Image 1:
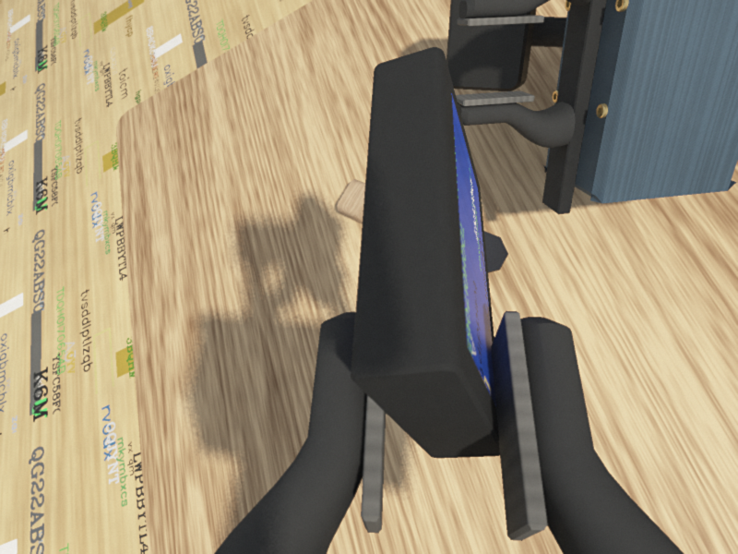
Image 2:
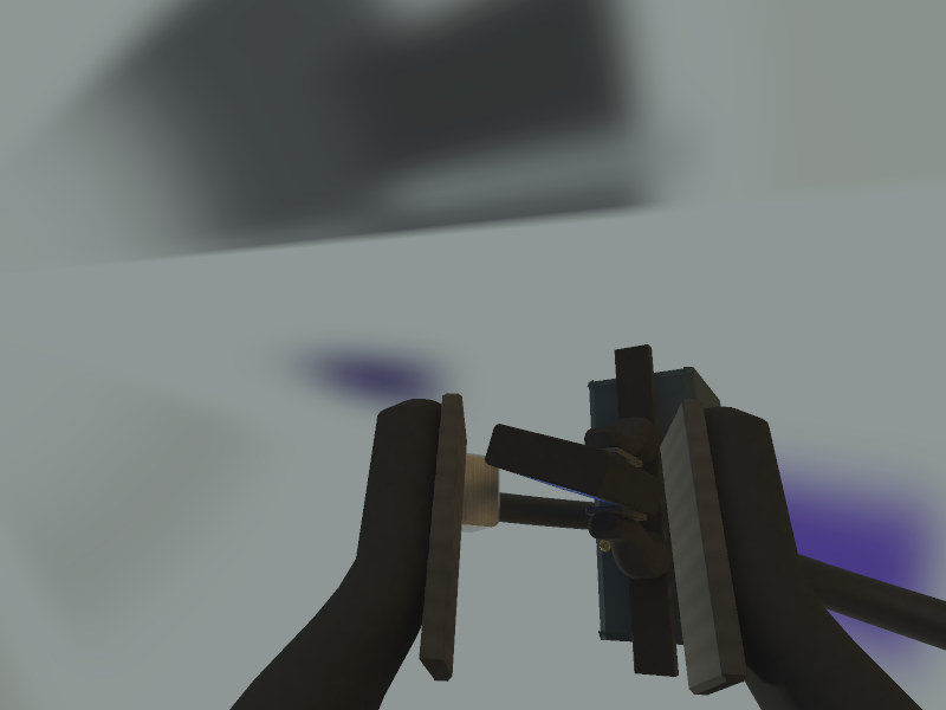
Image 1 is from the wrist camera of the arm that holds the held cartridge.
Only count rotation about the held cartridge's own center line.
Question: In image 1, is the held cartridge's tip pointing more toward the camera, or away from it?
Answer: away
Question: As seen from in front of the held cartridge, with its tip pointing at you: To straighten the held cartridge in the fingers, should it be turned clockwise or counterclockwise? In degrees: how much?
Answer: counterclockwise, 18°
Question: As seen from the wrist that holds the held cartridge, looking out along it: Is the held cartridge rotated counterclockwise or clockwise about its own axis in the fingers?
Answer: counterclockwise
